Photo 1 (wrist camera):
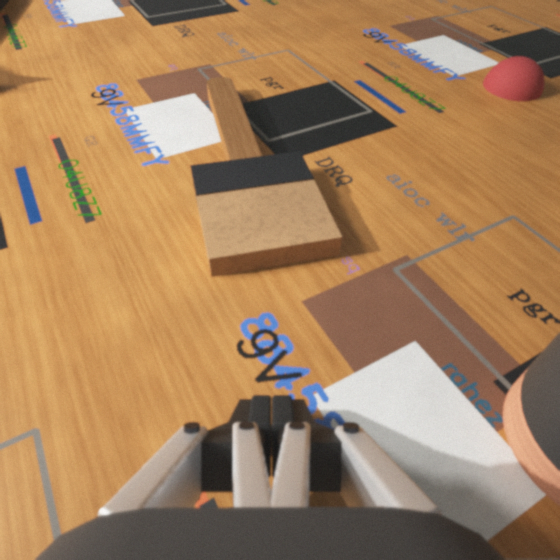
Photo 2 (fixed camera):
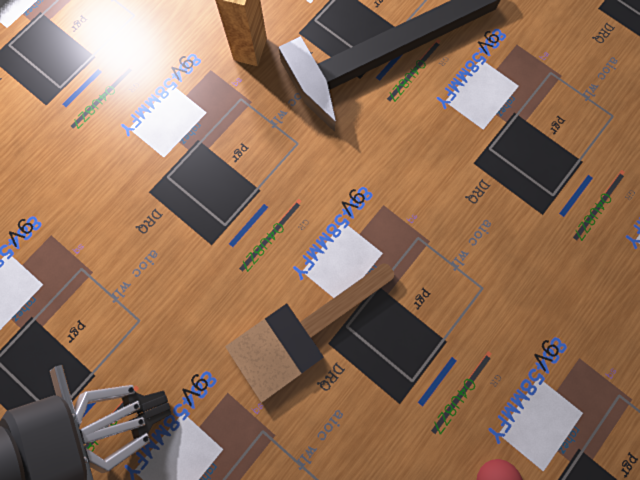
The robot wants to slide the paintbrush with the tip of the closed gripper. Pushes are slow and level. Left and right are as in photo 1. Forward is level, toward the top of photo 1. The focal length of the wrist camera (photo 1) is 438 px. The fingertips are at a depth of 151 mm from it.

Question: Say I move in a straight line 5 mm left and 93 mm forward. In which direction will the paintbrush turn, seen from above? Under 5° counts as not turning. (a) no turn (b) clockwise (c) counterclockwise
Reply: a

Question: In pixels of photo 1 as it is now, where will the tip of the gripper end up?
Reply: [263, 233]
